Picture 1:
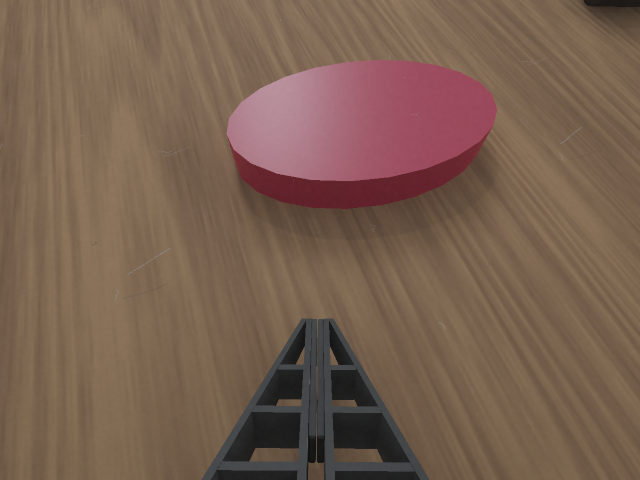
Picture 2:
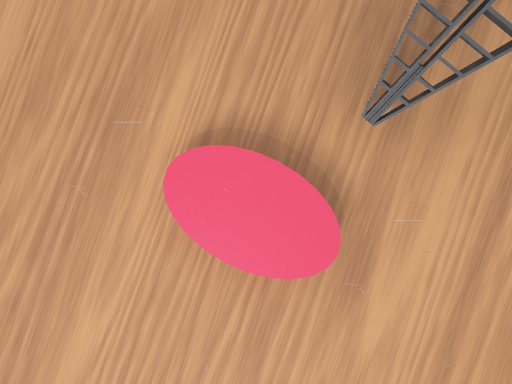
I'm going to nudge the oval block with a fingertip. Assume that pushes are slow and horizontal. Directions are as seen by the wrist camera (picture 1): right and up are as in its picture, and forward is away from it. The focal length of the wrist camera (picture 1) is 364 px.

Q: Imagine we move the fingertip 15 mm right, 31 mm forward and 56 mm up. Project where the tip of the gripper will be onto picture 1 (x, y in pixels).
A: [358, 157]

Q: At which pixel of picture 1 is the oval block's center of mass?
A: [362, 130]

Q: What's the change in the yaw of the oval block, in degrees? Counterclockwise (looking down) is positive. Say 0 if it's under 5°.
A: 0

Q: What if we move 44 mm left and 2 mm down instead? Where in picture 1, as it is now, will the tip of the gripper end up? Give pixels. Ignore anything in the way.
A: [160, 337]

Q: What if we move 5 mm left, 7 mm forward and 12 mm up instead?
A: [301, 283]

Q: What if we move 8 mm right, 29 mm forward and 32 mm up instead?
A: [339, 222]
